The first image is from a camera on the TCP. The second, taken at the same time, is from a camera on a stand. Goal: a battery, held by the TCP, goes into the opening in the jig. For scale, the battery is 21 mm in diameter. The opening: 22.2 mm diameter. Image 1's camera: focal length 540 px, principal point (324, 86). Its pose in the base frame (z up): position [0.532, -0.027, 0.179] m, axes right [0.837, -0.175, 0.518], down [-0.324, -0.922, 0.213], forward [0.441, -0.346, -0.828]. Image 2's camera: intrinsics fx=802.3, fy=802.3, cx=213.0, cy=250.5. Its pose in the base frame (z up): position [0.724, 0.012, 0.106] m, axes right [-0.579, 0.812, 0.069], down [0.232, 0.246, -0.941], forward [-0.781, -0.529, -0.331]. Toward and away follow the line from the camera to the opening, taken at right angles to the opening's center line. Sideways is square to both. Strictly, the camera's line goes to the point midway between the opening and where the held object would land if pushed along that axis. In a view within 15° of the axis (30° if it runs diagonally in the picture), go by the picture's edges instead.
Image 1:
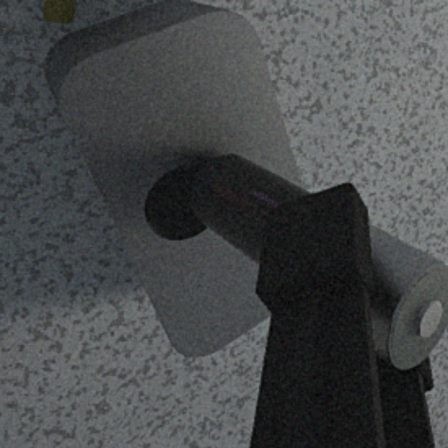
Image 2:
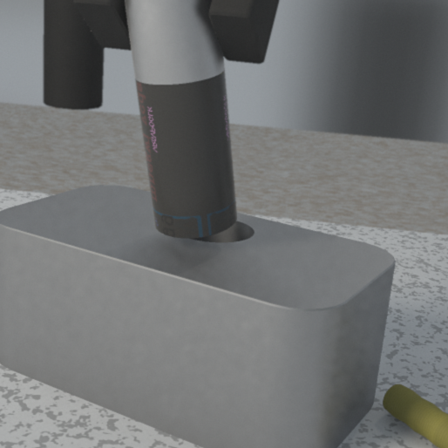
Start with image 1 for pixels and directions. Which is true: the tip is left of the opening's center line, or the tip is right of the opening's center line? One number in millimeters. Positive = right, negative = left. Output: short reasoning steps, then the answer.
Tip at (223, 189), opening at (184, 203)
Gap along the axis ≈ 4.7 mm
Pushed straight in, it lands at (217, 183)
Its miss has a component of 37.4 px right
Scale that way ≈ 3.69 px/mm
Offset = 37.4 / 3.69 = 10.1 mm
Answer: 10.1
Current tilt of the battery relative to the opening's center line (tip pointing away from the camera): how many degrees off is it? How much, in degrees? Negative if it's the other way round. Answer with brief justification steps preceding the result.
Tip at (223, 189)
50 mm back along its center line: (350, 269)
If it were straight, that would be at (312, 281)
The difference has a component of 22.1 px away from the camera
At about 3.54 px/mm, that's 22.1 / 3.54 = 6.2 mm
Its rear end leans asin(6.2 / 50) = 7° that way, so its tip points towards the camera
Answer: -7
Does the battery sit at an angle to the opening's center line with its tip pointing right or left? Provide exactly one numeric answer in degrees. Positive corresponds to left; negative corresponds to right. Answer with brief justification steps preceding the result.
Tip at (223, 189)
50 mm back along its center line: (350, 269)
If it were straight, that would be at (312, 281)
The difference has a component of 37.3 px right
At about 4.92 px/mm, that's 37.3 / 4.92 = 7.6 mm
Its rear end leans asin(7.6 / 50) = 9° that way, so its tip points left
Answer: 9
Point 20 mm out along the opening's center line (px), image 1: (209, 234)
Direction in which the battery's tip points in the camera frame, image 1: [-0.68, -0.21, 0.71]
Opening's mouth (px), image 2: (213, 229)
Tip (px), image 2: (196, 221)
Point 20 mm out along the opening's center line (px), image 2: (218, 155)
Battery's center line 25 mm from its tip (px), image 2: (185, 126)
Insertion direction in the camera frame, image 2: [-0.07, 0.94, 0.33]
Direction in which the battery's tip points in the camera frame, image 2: [0.09, 0.89, 0.44]
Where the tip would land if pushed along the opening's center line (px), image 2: (195, 238)
